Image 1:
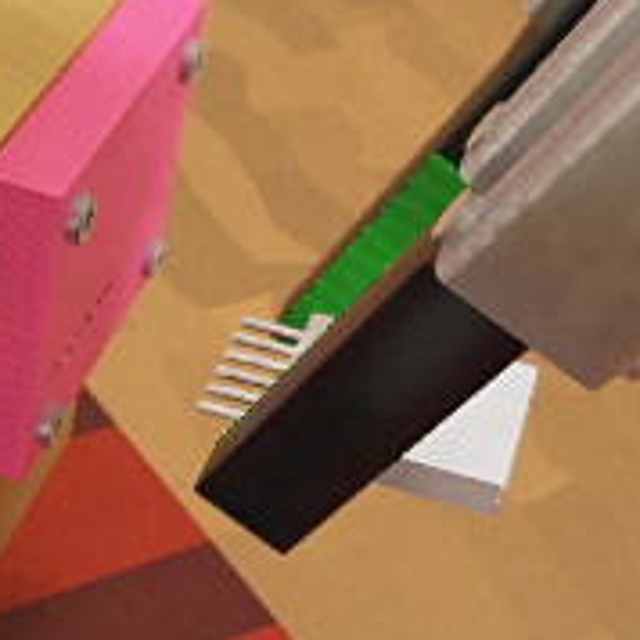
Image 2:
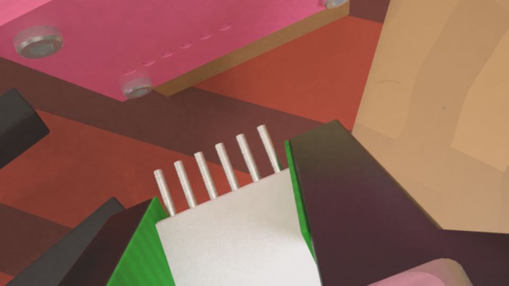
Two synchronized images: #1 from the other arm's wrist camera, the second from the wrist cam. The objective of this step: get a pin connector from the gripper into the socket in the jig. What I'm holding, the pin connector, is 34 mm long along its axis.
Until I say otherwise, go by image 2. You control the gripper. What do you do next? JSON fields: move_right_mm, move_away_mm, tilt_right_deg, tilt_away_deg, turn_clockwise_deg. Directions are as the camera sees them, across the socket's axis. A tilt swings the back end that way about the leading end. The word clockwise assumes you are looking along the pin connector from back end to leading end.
{"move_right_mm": 1.1, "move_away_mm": 2.2, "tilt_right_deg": 1, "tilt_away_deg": 4, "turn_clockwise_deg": 0}
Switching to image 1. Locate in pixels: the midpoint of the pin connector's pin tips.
(221, 361)
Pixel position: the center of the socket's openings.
(82, 329)
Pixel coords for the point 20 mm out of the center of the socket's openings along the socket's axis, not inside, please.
(239, 380)
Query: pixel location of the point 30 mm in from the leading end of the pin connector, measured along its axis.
(481, 430)
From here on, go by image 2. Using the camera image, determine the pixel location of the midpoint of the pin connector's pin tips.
(208, 149)
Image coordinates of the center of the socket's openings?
(176, 49)
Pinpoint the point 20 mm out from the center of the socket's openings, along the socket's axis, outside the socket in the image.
(221, 163)
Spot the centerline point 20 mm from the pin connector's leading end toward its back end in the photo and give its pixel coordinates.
(255, 275)
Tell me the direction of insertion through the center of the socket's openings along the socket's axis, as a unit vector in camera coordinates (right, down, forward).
[-0.38, -0.92, 0.14]
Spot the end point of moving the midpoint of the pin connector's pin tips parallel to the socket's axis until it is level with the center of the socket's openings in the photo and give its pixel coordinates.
(168, 47)
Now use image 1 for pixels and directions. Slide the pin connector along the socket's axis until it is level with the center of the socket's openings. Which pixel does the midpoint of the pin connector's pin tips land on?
(83, 316)
